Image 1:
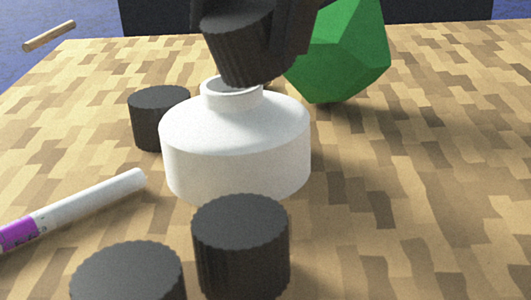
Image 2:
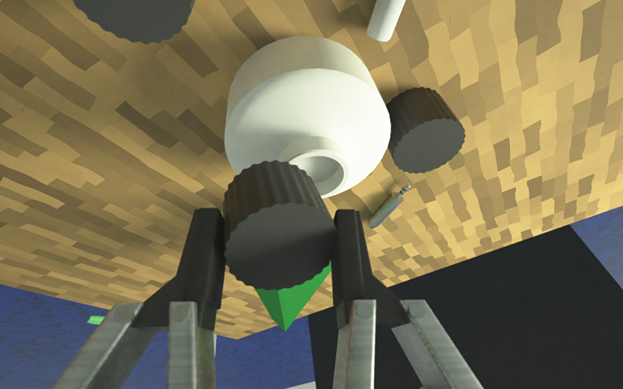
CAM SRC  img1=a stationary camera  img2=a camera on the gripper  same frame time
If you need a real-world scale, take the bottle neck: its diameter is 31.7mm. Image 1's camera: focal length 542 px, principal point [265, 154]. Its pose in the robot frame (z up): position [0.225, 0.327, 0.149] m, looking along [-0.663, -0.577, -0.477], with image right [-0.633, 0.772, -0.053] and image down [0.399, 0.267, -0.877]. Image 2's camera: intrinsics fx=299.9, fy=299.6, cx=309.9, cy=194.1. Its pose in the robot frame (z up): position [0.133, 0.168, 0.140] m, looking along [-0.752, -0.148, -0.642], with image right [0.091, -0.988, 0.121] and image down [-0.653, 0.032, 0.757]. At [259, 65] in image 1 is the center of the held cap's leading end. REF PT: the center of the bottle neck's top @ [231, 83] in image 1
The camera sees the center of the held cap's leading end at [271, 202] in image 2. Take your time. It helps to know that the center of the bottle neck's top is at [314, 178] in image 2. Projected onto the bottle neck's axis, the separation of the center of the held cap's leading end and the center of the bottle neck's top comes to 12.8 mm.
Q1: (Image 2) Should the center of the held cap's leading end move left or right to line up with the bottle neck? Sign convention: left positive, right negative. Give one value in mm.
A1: -19.2
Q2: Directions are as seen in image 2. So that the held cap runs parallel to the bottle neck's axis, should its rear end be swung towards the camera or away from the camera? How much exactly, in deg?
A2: away, 16 degrees
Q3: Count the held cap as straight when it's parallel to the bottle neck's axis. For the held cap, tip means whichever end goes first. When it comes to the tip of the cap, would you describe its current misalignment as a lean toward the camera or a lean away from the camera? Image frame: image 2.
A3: Away
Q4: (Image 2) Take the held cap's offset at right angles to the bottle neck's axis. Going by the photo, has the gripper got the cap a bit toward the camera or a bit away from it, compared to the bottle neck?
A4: A bit toward the camera, 2.3 mm.
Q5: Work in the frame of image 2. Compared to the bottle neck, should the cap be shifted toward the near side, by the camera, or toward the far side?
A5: Toward the far side, 2.3 mm.
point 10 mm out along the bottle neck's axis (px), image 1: [229, 64]
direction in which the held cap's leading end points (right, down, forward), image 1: [0.32, 0.75, 0.58]
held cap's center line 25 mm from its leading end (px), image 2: [282, 243]
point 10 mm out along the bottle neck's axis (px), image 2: [317, 195]
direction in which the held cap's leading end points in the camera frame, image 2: [-0.25, -0.53, 0.81]
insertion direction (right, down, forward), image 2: [-0.12, -0.76, 0.64]
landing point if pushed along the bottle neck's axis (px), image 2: [270, 179]
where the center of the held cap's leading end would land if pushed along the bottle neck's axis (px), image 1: [260, 90]
